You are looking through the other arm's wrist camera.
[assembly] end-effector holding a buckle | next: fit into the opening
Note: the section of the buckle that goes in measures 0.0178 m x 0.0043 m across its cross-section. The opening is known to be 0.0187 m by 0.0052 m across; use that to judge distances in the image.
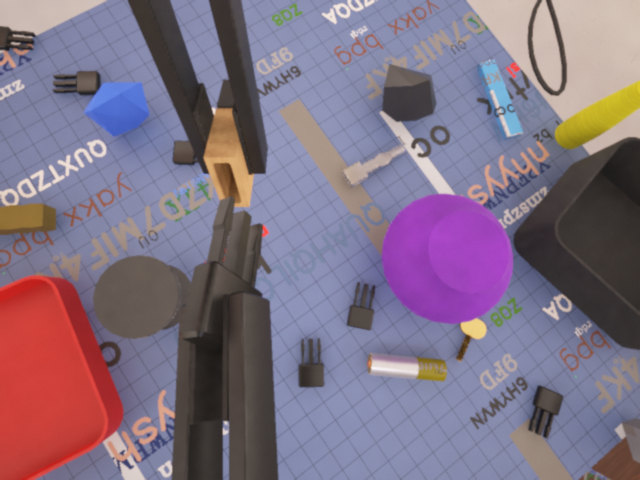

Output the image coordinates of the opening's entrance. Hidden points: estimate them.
(228, 184)

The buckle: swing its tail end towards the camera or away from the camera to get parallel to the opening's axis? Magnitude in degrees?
2° towards

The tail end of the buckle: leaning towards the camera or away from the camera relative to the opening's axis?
Away

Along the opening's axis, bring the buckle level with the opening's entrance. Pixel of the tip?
(246, 184)

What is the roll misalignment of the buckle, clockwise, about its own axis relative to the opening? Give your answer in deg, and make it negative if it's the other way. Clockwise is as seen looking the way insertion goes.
-25

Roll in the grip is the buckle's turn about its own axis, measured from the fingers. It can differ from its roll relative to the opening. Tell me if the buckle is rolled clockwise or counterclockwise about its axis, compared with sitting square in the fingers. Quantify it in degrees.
0°

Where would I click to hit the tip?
(242, 213)

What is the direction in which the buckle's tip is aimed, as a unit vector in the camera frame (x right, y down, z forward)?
[0.03, -0.85, 0.53]

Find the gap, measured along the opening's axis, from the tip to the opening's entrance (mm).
11.6

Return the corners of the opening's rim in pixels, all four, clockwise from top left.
(212, 162), (230, 162), (242, 203), (226, 203)

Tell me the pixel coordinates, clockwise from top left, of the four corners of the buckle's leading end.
(219, 200), (231, 196), (263, 225), (252, 228)

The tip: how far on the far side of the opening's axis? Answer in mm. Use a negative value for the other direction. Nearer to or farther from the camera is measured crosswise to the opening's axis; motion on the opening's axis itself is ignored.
-1.7

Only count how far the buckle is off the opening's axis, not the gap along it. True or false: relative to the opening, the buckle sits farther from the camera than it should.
False

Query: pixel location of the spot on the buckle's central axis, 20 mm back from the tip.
(232, 274)
